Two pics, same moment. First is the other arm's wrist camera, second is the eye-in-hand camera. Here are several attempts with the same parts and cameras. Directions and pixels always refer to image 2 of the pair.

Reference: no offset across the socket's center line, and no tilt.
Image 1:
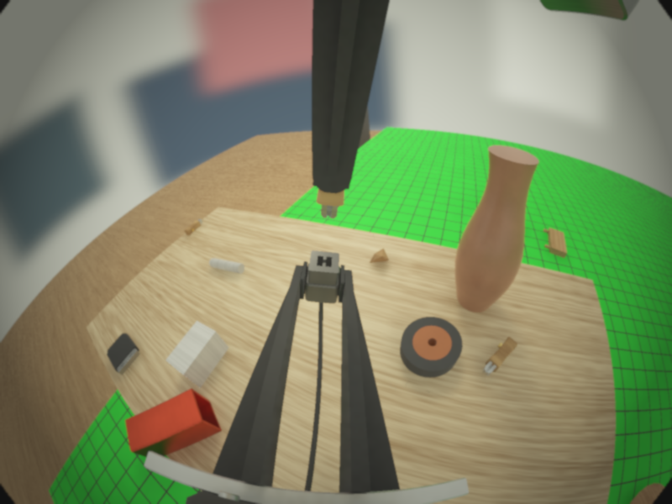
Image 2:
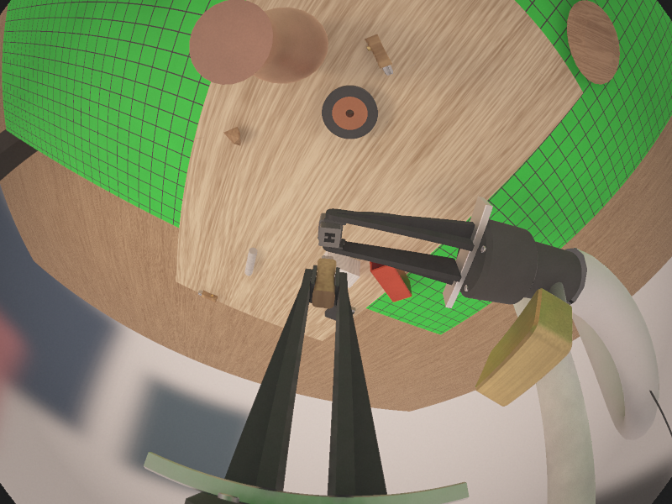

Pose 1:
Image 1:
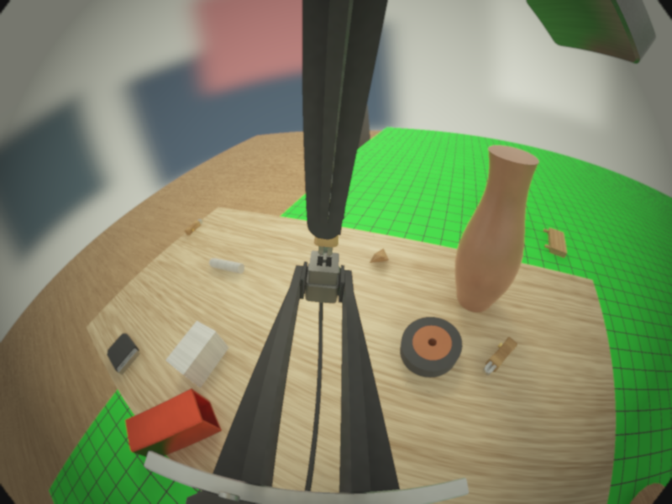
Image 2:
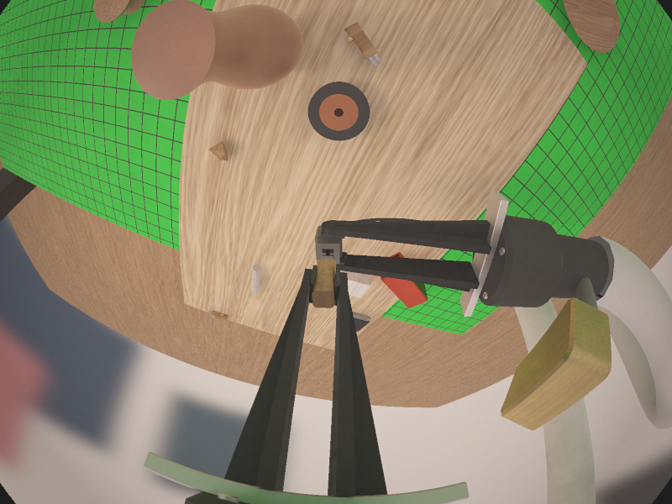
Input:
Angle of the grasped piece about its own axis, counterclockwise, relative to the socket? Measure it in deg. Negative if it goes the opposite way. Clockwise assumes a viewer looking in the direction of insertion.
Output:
0.0
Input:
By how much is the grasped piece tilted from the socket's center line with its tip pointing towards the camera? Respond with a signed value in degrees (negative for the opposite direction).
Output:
0.4
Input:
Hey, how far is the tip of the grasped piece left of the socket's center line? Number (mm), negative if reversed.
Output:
0.0
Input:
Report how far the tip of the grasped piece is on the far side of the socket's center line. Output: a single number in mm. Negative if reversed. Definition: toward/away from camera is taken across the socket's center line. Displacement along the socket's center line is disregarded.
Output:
0.0
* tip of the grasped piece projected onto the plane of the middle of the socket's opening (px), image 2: (327, 253)
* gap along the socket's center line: 6.1 mm

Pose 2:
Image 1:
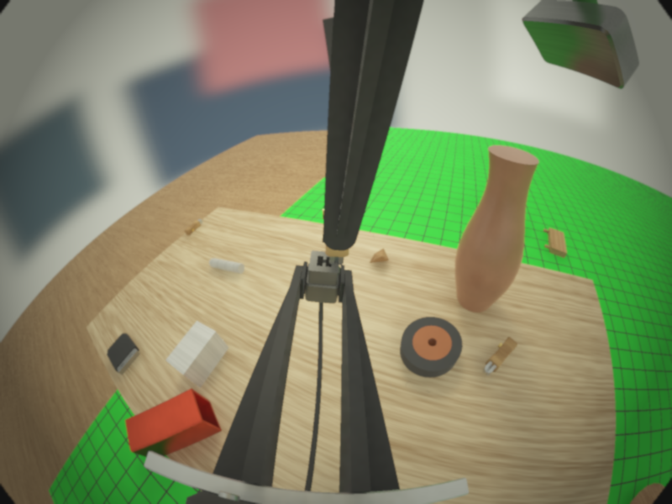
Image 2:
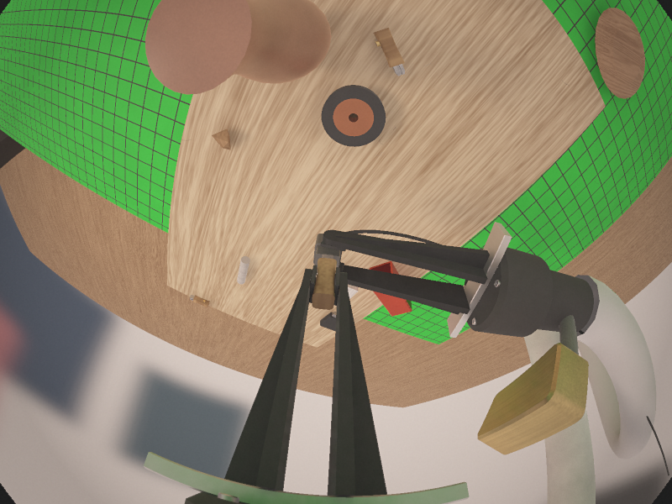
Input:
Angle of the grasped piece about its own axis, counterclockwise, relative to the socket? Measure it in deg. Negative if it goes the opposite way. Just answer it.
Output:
1.6
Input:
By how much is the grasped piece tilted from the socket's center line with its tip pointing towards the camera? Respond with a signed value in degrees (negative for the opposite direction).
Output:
2.5
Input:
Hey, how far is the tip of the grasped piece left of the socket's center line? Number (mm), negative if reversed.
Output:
-0.2
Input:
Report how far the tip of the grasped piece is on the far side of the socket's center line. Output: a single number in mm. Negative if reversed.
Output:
-6.0
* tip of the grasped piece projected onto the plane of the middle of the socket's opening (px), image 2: (327, 257)
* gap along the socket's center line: 0.6 mm

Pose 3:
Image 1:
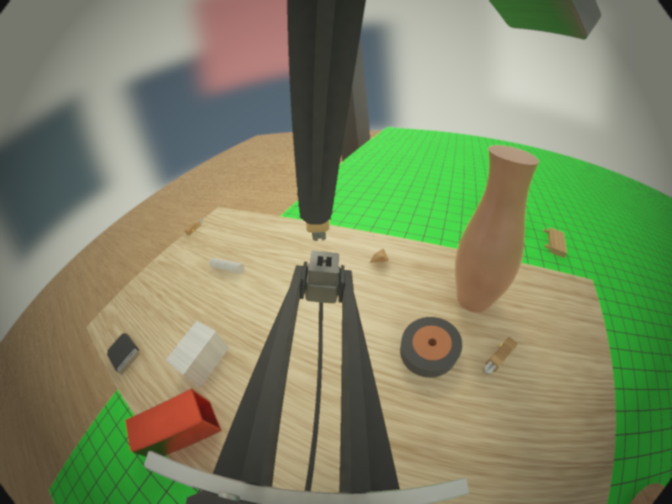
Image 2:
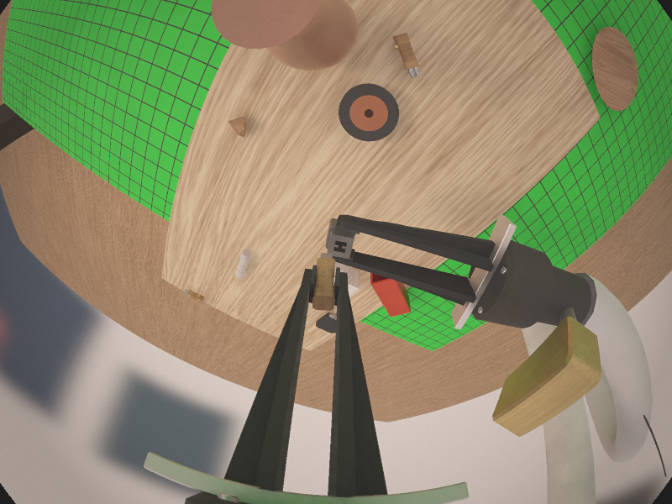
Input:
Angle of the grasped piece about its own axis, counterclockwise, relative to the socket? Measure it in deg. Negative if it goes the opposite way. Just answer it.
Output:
5.0
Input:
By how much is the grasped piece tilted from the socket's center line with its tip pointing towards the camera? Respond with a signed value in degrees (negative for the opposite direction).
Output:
9.2
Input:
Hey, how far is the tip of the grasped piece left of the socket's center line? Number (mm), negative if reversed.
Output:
8.5
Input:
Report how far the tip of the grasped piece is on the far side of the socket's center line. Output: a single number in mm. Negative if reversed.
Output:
2.4
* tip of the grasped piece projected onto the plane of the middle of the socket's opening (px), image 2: (326, 249)
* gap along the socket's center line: 8.5 mm

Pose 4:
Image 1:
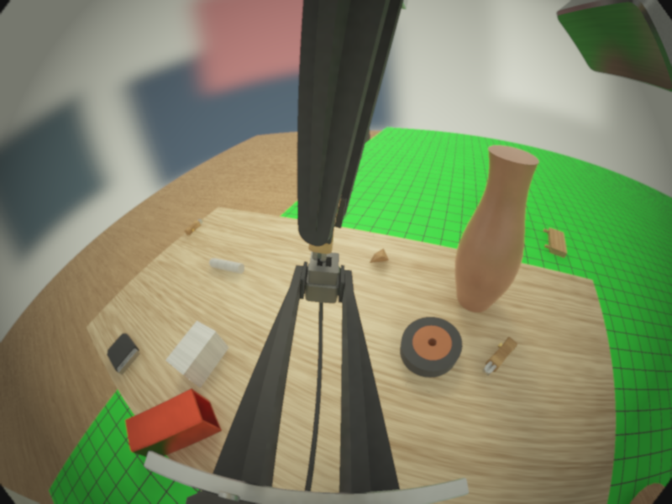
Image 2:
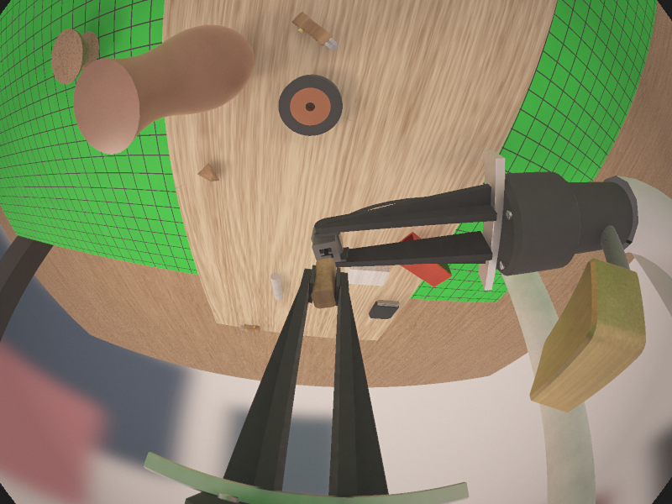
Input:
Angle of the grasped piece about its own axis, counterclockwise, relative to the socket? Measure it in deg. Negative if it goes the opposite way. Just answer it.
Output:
-2.9
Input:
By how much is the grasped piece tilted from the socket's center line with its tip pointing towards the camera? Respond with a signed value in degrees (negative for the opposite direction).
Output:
-2.1
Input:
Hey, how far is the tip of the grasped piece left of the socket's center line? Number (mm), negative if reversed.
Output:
-0.6
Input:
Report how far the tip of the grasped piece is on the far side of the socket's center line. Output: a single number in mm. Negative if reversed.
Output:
2.7
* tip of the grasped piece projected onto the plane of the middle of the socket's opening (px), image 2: (327, 257)
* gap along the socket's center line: 1.9 mm

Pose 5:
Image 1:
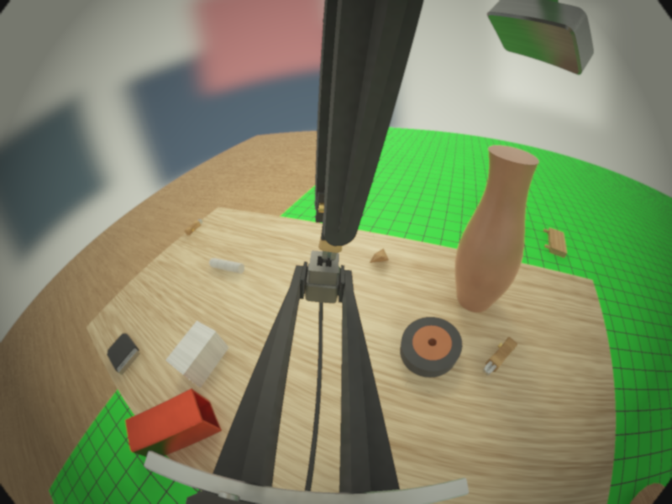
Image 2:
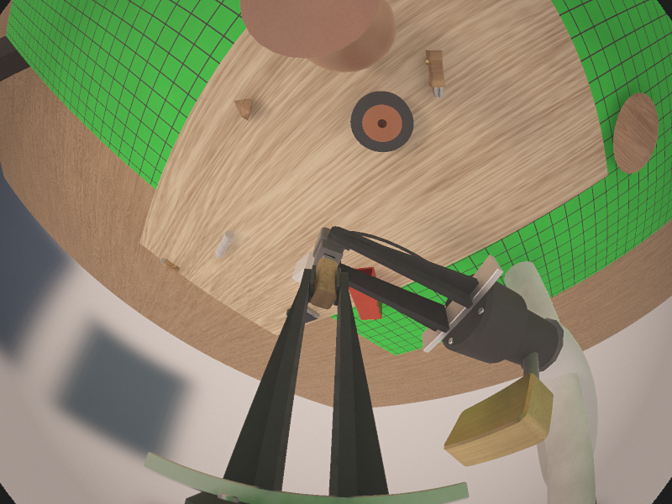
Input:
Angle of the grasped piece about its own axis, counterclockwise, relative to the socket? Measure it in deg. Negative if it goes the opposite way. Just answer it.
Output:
-1.9
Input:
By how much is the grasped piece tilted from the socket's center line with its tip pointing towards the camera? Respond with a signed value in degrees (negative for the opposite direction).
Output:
-2.2
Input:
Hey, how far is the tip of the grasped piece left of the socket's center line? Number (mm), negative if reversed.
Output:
0.4
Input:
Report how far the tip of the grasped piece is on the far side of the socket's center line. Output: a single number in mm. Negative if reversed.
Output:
-2.2
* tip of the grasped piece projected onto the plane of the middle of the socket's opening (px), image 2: (327, 257)
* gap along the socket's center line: 2.3 mm
